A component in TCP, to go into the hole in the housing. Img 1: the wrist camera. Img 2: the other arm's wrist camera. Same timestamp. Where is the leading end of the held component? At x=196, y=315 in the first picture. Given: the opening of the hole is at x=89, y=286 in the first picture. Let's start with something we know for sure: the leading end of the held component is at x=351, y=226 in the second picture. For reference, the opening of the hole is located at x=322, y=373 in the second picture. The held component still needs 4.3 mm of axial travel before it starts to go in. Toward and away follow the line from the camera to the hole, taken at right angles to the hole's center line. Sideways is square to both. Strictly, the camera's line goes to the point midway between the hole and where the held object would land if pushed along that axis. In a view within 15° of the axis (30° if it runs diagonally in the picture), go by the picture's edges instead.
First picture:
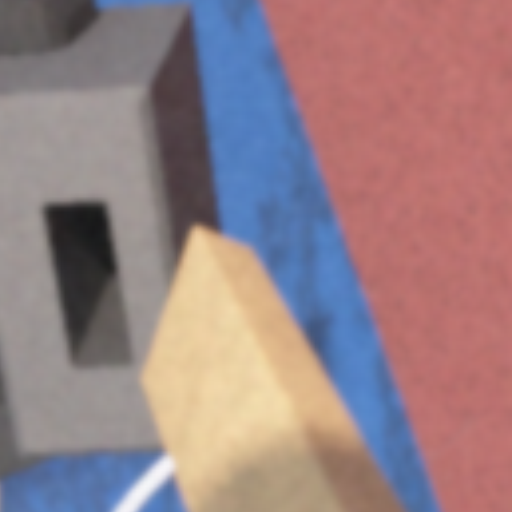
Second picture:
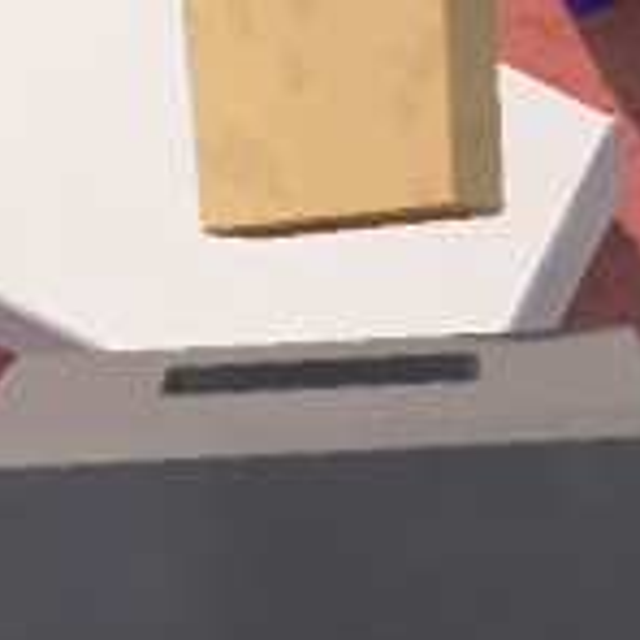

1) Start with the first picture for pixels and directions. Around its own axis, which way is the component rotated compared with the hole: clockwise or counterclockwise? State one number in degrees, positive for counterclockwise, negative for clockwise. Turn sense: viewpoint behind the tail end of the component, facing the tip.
-28
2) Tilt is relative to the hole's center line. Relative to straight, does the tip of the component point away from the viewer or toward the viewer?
away
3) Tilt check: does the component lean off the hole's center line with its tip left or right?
left
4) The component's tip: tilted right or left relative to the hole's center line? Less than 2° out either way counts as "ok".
left
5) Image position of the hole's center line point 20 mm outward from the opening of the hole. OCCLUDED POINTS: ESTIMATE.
x=50, y=371
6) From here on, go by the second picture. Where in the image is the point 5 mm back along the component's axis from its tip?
x=344, y=105
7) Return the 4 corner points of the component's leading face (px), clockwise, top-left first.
x=198, y=236, x=456, y=209, x=508, y=216, x=257, y=241
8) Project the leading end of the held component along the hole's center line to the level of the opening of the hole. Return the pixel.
x=358, y=325
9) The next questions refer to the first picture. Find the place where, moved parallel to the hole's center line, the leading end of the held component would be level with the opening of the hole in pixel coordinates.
x=201, y=298
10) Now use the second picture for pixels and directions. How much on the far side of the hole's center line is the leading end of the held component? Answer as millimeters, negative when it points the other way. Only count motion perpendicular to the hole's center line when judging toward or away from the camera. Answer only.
9.2
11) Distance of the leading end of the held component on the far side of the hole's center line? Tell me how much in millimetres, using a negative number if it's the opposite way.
9.2
